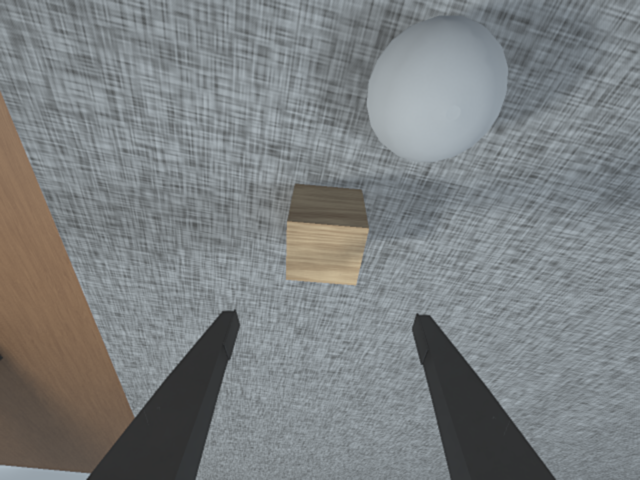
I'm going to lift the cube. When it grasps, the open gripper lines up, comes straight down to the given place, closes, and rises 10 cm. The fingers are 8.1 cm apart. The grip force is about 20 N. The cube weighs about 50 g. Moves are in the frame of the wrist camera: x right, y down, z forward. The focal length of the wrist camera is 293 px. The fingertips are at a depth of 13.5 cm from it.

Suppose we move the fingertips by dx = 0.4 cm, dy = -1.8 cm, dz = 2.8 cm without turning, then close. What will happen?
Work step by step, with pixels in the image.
Open fingertips: [260, 271] and [405, 273]
Their height above the table: 5.3 cm
Way in: clear.
Between the pads: nothing. They close 0.9 cm short of it.
Answer: The fingers miss it, and close on air.
